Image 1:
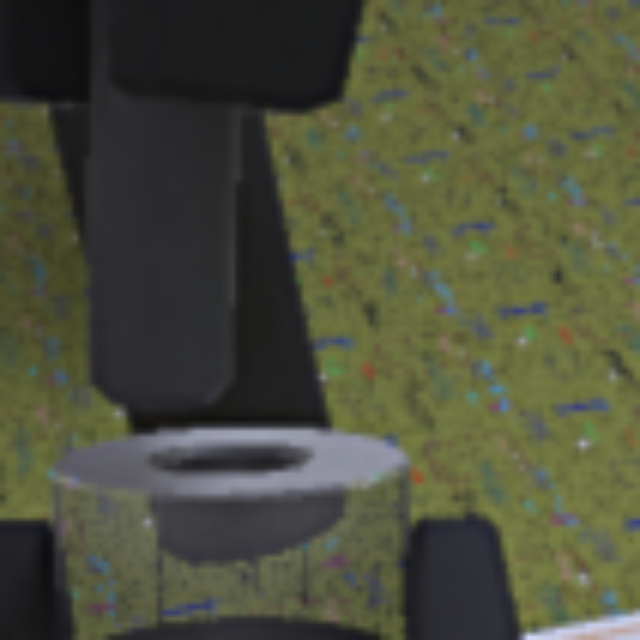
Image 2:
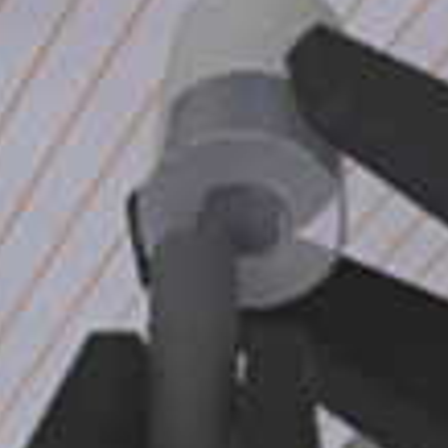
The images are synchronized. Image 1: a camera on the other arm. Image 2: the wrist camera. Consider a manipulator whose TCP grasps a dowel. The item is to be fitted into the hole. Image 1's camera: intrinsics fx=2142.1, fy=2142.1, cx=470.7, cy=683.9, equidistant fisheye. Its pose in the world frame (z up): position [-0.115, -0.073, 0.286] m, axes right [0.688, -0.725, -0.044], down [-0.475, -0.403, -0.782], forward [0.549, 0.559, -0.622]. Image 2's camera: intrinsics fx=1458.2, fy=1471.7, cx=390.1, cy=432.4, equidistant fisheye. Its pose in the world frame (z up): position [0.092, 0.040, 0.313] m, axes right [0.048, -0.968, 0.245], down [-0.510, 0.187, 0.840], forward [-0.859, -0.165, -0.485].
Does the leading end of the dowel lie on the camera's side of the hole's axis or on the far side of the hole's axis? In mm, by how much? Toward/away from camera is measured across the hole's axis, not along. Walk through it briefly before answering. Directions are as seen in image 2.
Image 2: tip at (194, 257), hole at (241, 224)
Image 1: tip at (159, 398), hole at (230, 458)
Let g be the gap along the axis, d the offset away from image 2's camera, and s the offset to the right in image 2
s ≈ -5.0 mm
In image 2 it looks 4.2 mm out along the axis: 0.56 g + 0.83 d + 0.02 s = 4.2
In image 1 it looks 4.3 mm out along the axis: 0.98 g - 0.09 d - 0.16 s = 4.3
Solving: g = 3.8 mm, d = 2.6 mm
=> far side, 2.6 mm
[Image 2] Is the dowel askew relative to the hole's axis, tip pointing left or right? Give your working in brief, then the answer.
Tip at (194, 257)
30 mm back along its center line: (192, 436)
If it were straight, that would be at (170, 436)
The difference has a component of 21.6 px right
At about 10.14 px/mm, that's 21.6 / 10.14 = 2.1 mm
Its tail end leans asin(2.1 / 30) = 4° that way, so its tip points left
=> left
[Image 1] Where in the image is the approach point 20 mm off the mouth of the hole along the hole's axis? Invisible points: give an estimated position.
(224, 163)
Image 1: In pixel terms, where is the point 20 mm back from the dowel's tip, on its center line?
(164, 108)
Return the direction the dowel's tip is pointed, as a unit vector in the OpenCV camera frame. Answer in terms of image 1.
[-0.05, 0.94, 0.34]
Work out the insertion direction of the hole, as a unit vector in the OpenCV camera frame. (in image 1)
[0.00, 0.96, 0.29]
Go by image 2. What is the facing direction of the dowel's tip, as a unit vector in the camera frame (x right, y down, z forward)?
[-0.10, -0.67, 0.73]
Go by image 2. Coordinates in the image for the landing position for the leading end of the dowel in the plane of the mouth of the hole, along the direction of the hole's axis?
(196, 238)
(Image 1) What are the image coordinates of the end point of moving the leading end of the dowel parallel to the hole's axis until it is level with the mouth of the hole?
(161, 452)
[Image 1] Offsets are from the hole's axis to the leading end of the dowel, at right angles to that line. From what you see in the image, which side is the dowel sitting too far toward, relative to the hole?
The left
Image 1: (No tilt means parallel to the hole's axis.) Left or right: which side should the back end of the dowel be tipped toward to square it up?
Left
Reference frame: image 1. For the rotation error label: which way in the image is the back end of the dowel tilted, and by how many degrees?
Right, 2°
